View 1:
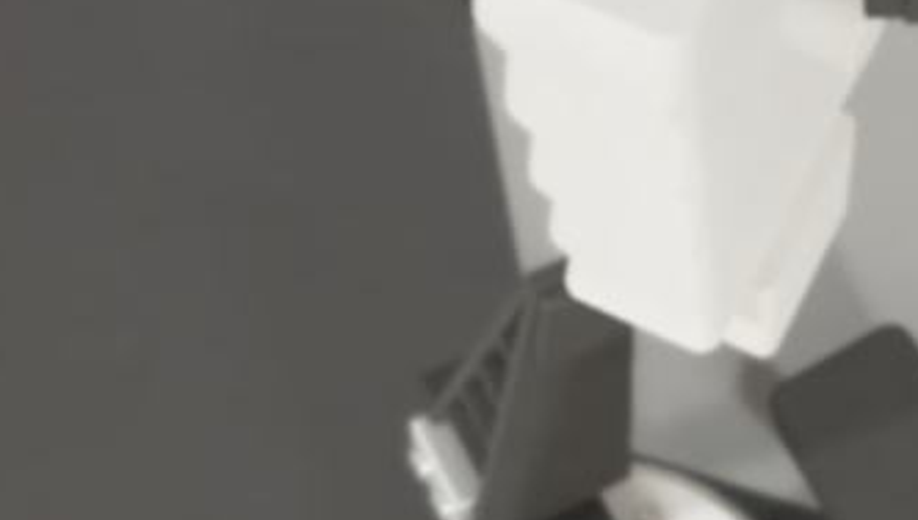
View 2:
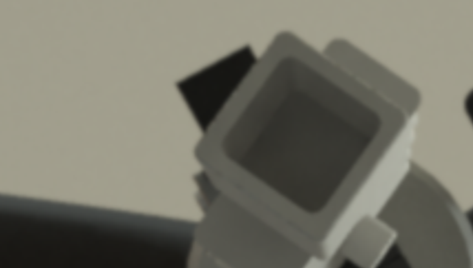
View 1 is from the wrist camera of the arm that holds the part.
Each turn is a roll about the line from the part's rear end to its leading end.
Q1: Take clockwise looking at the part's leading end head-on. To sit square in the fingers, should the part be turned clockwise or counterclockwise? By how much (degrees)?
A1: clockwise, 25.6°
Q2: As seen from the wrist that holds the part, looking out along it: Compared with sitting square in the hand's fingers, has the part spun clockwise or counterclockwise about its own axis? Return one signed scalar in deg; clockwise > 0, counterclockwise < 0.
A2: 25.6
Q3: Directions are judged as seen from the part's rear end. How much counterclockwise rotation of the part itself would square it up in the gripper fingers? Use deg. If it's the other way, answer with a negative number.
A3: 25.6
